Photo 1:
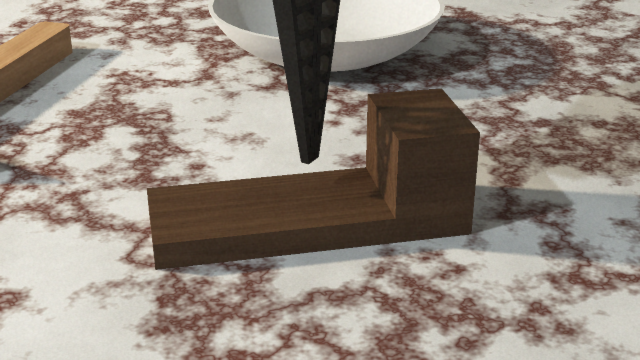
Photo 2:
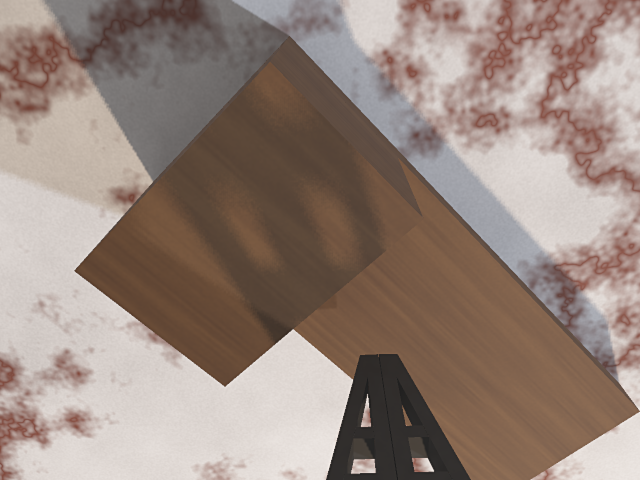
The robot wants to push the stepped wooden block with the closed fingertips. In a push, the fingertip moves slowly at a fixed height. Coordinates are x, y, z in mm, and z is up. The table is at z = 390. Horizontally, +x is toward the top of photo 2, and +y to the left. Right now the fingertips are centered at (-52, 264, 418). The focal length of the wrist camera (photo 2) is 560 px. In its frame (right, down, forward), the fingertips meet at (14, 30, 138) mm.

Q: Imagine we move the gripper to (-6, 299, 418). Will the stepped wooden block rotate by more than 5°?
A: Yes
